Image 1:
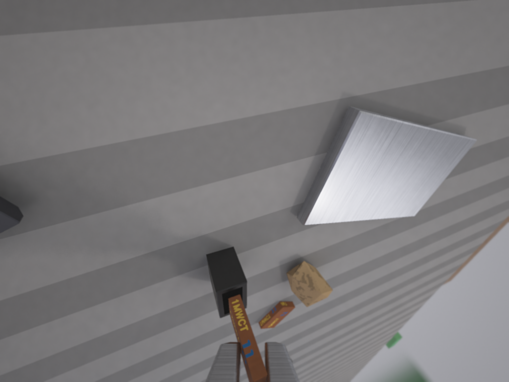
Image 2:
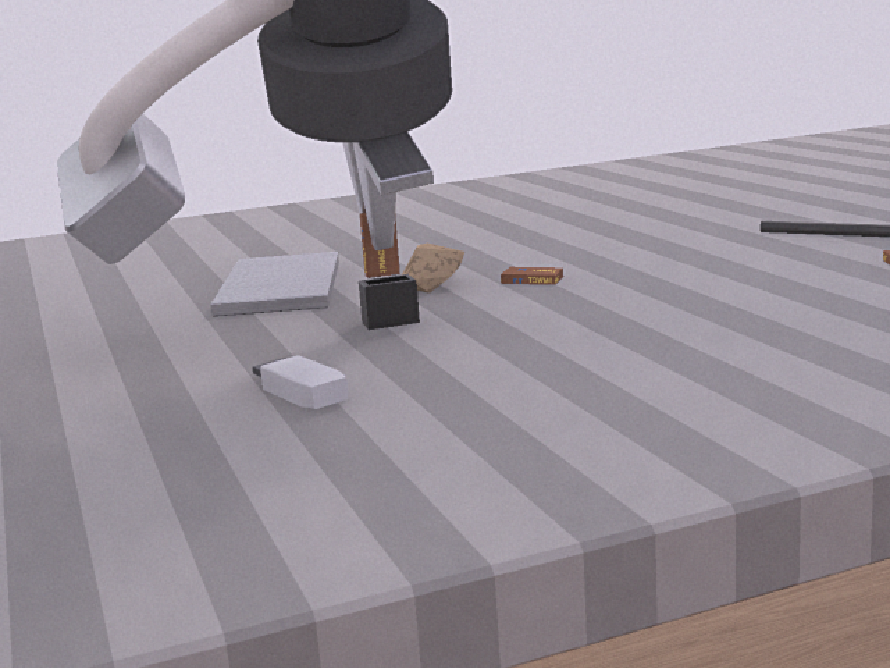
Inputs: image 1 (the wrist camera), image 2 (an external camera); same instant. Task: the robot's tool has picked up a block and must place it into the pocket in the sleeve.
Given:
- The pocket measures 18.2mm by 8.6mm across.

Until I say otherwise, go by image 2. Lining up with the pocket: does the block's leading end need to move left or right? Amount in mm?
Right, 1.7 mm
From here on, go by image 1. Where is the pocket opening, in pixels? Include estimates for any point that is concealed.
(233, 301)
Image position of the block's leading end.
(234, 304)
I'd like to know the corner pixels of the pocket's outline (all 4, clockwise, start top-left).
(221, 293), (242, 286), (242, 307), (224, 314)
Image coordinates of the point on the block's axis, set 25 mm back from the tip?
(257, 376)
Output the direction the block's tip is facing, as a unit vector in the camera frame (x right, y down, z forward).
[-0.37, -0.57, 0.73]
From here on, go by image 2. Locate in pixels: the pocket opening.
(387, 280)
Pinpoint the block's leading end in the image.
(382, 275)
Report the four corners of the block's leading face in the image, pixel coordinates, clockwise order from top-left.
(365, 276), (397, 271), (400, 274), (367, 278)
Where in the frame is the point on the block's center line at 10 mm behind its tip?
(380, 252)
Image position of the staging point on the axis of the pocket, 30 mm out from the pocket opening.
(381, 210)
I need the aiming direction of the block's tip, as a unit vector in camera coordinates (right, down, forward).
[0.07, 0.96, 0.29]
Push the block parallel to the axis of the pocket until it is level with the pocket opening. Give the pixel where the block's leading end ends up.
(383, 280)
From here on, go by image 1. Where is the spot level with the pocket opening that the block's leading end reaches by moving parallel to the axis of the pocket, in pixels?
(232, 299)
